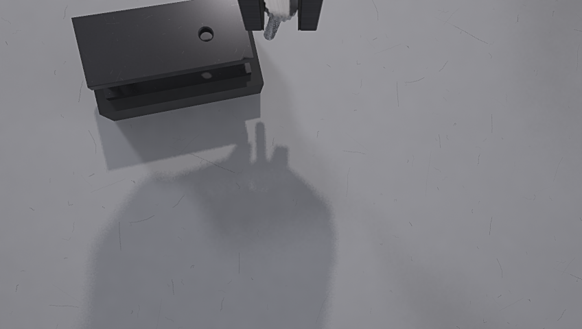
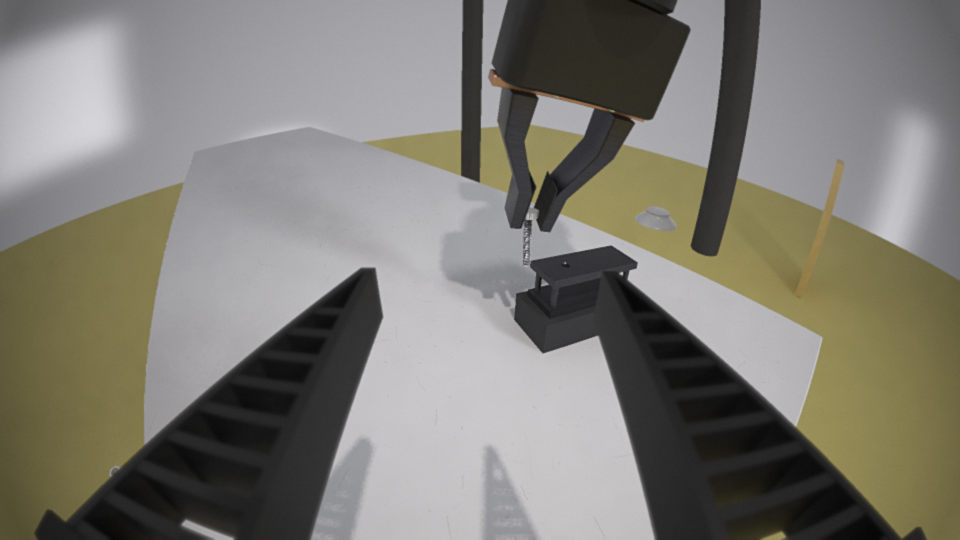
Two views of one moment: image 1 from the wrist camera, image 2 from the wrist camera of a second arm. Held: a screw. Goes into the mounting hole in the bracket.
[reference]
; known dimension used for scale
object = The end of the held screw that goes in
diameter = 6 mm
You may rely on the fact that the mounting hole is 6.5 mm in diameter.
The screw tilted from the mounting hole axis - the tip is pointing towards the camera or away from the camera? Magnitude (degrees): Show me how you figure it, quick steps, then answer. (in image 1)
If it were straight, the screw would be seen about 22° from end-on
It's seen about 20° from end-on
Its back end leans 22 - 20 = 2° towards the camera, so its tip points away from the camera
Final answer: Away, 2 degrees

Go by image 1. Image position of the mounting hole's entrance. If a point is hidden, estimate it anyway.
(205, 34)

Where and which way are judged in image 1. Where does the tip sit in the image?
(269, 34)

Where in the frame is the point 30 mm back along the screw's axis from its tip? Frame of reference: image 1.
(277, 11)

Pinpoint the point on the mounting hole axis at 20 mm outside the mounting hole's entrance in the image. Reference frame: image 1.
(203, 17)

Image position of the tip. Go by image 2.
(526, 264)

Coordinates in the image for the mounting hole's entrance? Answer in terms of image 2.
(565, 265)

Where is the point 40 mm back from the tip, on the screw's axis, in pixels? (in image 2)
(528, 212)

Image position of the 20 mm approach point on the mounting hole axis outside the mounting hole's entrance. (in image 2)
(568, 240)

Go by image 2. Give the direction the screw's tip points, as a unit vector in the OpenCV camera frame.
[0.01, 0.89, 0.45]

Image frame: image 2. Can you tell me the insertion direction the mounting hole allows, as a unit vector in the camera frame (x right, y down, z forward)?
[-0.02, 0.88, 0.48]

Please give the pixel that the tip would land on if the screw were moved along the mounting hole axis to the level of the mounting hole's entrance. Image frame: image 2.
(525, 268)

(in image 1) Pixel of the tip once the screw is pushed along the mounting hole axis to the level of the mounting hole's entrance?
(268, 36)

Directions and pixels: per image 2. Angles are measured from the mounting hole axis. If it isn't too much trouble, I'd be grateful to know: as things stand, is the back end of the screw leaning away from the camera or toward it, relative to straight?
Away

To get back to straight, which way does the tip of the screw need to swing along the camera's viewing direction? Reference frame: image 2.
Away from the camera
